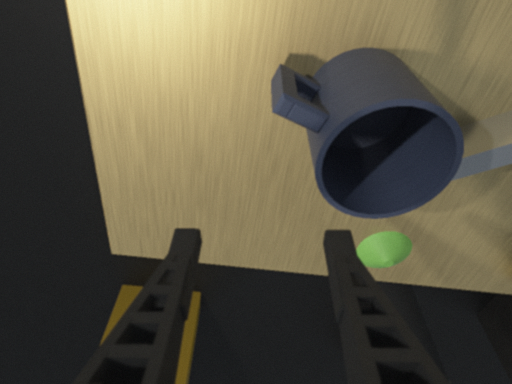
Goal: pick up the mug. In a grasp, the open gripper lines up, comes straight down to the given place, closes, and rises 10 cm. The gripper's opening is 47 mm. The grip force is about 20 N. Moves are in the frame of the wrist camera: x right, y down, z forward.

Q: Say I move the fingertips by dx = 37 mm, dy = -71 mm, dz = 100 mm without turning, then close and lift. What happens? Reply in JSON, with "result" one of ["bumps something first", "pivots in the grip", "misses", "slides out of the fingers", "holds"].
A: {"result": "holds"}

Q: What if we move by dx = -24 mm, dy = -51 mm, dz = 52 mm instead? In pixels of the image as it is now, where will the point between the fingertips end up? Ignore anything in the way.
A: [216, 128]

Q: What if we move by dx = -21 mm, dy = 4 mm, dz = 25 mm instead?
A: [215, 237]
